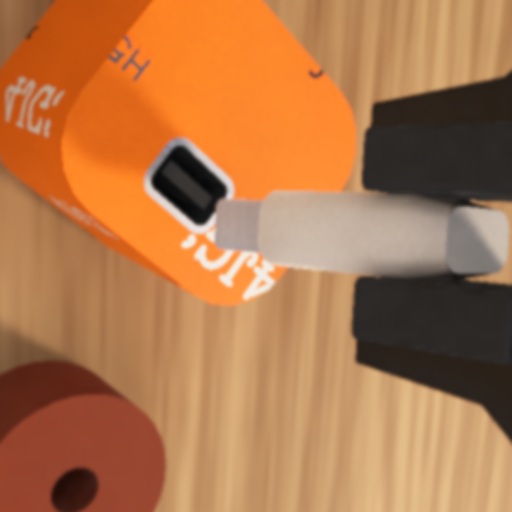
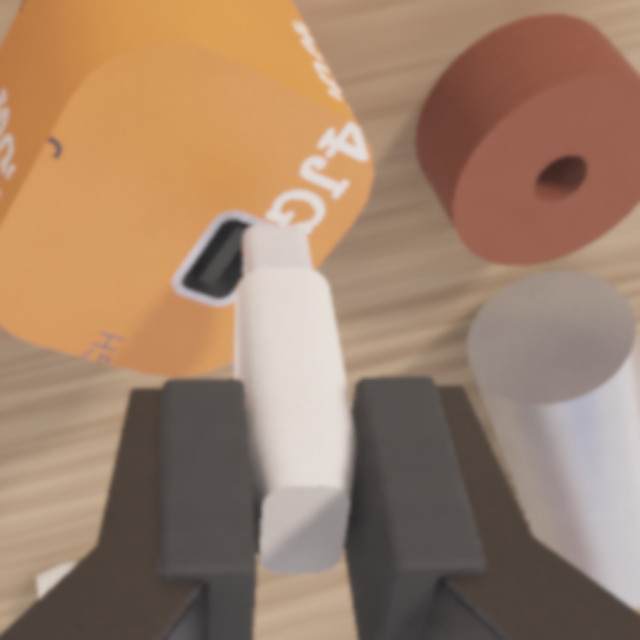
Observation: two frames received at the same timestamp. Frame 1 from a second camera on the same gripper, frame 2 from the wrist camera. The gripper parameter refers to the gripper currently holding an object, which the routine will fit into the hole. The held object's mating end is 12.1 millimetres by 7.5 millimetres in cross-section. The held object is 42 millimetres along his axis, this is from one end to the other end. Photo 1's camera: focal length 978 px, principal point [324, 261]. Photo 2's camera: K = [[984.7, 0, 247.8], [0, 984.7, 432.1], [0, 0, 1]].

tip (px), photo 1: [245, 225]
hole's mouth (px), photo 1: [190, 186]
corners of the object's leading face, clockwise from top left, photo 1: [215, 197], [277, 203], [274, 252], [212, 249]
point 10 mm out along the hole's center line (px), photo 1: [225, 200]
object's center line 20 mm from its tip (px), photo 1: [344, 232]
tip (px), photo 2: [273, 267]
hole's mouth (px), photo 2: [226, 260]
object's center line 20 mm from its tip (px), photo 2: [285, 374]
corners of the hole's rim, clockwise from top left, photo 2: [226, 214], [277, 234], [225, 302], [175, 285]
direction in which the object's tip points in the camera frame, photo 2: [-0.05, -0.69, 0.72]
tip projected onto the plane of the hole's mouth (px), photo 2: [256, 223]
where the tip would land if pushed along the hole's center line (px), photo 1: [216, 213]
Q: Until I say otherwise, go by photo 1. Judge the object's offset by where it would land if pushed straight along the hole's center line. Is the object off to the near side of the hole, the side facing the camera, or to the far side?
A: far
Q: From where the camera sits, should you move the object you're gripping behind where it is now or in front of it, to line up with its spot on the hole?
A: In front
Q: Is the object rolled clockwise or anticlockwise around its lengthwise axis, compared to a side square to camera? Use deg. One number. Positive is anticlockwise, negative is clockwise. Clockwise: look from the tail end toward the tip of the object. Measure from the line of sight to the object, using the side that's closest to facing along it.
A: 0
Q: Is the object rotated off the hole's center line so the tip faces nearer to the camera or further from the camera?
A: nearer
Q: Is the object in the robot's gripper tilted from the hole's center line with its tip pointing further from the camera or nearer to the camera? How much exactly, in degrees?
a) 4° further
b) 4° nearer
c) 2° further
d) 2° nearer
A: b
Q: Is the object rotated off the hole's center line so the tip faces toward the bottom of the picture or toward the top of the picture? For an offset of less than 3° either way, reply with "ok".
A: down
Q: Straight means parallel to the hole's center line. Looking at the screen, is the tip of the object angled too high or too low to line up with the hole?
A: Too low
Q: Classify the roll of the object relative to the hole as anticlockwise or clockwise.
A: anticlockwise
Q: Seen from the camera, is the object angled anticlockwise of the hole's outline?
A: Yes
